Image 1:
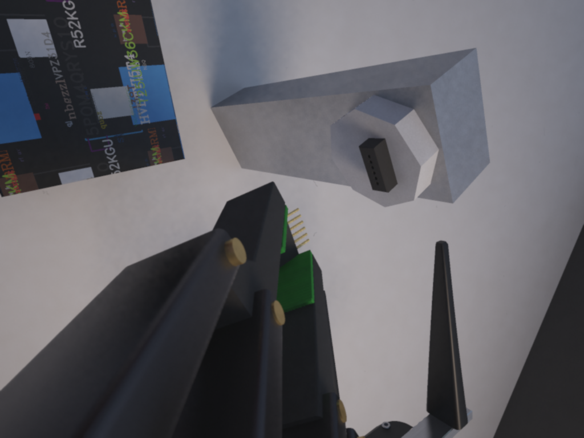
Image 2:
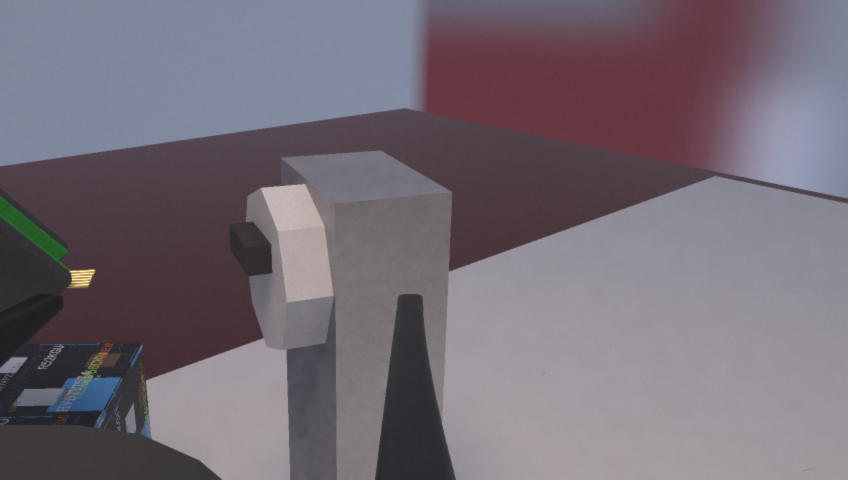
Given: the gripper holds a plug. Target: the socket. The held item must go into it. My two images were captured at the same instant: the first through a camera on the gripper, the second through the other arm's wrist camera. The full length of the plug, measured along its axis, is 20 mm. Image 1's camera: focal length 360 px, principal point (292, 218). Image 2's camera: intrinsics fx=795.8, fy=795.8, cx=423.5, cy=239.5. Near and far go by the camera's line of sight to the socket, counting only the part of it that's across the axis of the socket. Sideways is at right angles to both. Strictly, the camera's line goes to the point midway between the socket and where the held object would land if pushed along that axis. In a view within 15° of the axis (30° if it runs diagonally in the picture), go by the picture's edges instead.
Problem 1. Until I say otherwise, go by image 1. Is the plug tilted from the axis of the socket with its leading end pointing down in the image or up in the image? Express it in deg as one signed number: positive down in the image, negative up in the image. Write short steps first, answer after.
Leading end at (303, 224)
10 mm back along its center line: (282, 237)
If it were straight, that would be at (284, 241)
The difference has a component of 3.6 px up in the image
At about 2.85 px/mm, that's 3.6 / 2.85 = 1.3 mm
Its back end leans asin(1.3 / 10) = 7° that way, so its leading end points down in the image
Final answer: +7
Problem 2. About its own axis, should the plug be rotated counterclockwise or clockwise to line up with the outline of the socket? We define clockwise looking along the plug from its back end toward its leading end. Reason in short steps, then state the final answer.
Across its leading end, its midline runs from (298, 208) to (309, 240)
Matched to the socket, that would run from (299, 208) to (307, 240)
So it's rolled about 5° counterclockwise
Final answer: clockwise
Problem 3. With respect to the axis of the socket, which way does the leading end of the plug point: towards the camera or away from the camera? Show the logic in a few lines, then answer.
Leading end at (303, 224)
10 mm back along its center line: (282, 237)
If it were straight, that would be at (284, 241)
The difference has a component of 1.1 px towards the camera
At about 1.02 px/mm, that's 1.1 / 1.02 = 1.1 mm
Its back end leans asin(1.1 / 10) = 6° that way, so its leading end points away from the camera
Final answer: away
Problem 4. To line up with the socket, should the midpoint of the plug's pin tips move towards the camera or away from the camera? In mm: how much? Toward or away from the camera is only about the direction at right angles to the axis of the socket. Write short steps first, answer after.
Image 1: leading end at (303, 224), socket at (373, 170)
Image 2: leading end at (91, 278), socket at (237, 249)
Let g be the gap along the axis, d the offset away from image 1's camera, and s the offset downward in image 1
s ≈ -1.8 mm
In image 1 it looks 31.0 mm out along the axis: 0.78 g + 0.62 d = 31.0
In image 2 it looks 3.0 mm across the axis (down is positive): 0.97 d - 0.26 s = 3.0
Solving: g = 37.7 mm, d = 2.6 mm
Final answer: towards, 2.6 mm
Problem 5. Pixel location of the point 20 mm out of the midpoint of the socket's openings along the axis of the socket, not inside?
(340, 198)
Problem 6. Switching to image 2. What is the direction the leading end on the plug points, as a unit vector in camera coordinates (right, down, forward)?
[0.96, -0.05, 0.26]
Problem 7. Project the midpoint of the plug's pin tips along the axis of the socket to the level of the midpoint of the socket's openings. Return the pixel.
(238, 260)
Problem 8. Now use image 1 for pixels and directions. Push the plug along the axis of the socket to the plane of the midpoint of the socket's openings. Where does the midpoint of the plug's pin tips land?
(367, 169)
